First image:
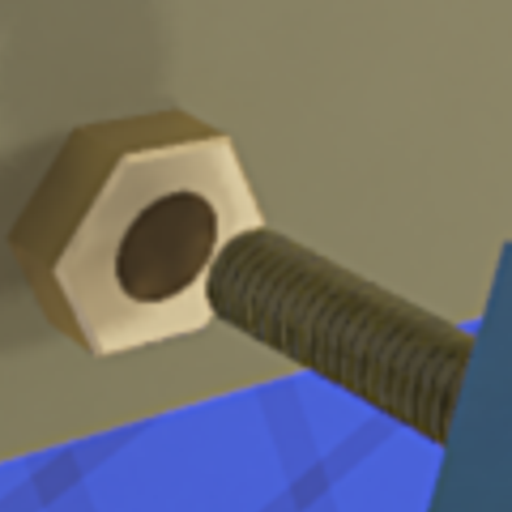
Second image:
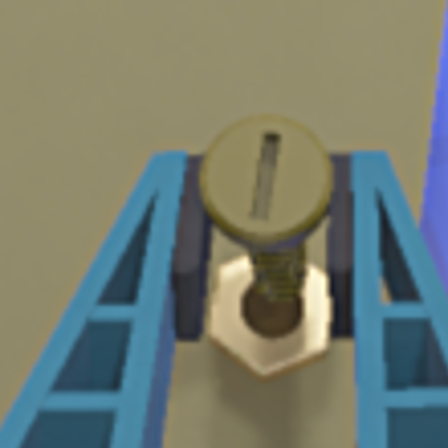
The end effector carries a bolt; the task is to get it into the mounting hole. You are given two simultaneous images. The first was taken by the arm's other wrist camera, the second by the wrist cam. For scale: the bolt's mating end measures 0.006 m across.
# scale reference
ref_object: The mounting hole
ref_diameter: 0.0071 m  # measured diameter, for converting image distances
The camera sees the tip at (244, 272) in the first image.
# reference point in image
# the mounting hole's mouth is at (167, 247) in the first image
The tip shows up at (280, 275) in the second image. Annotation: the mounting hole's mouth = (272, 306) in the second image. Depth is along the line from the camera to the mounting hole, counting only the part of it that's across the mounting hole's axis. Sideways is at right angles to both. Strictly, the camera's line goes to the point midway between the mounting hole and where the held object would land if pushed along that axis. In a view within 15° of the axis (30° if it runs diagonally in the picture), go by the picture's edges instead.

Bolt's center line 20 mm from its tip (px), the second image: (274, 229)
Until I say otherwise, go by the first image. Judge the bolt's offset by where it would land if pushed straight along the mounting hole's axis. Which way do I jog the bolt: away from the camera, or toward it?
toward
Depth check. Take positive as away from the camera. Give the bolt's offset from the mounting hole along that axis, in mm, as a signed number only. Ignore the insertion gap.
+2.3
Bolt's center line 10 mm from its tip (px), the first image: (342, 326)
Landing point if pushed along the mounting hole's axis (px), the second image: (280, 284)
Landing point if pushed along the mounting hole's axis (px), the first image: (202, 246)
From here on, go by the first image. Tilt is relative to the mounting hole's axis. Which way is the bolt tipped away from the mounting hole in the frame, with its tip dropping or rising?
dropping
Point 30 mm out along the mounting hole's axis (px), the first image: (478, 442)
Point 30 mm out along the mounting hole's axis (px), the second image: (273, 241)
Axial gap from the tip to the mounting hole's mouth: 4.7 mm
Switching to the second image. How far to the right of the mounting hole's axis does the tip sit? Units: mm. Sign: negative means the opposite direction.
0.8
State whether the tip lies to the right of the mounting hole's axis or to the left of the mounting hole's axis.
Right
